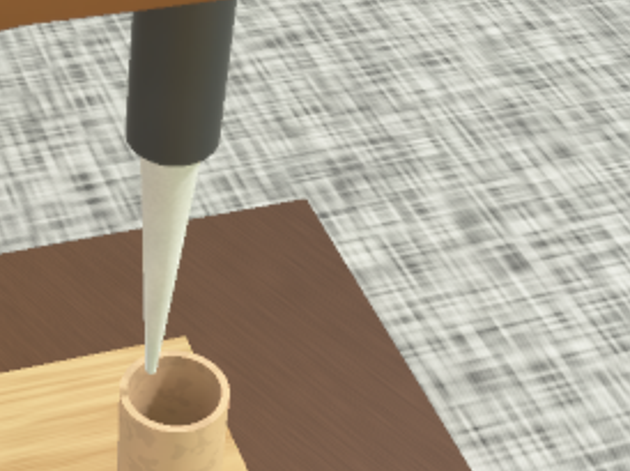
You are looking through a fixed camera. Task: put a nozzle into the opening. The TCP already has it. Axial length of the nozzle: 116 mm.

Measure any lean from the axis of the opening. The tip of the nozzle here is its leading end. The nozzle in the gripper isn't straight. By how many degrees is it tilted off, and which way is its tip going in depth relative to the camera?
3°, tip away from the camera
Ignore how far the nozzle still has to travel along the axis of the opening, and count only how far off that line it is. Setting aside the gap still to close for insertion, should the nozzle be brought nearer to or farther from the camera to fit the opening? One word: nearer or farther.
farther
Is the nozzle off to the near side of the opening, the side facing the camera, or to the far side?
near
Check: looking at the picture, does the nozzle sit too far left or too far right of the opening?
Too far left
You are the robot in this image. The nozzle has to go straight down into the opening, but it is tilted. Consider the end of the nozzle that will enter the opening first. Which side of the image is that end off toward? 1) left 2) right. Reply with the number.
1
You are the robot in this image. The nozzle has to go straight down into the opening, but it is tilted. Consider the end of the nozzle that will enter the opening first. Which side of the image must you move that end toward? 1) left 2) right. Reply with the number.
2
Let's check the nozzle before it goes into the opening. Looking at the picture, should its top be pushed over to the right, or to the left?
Left
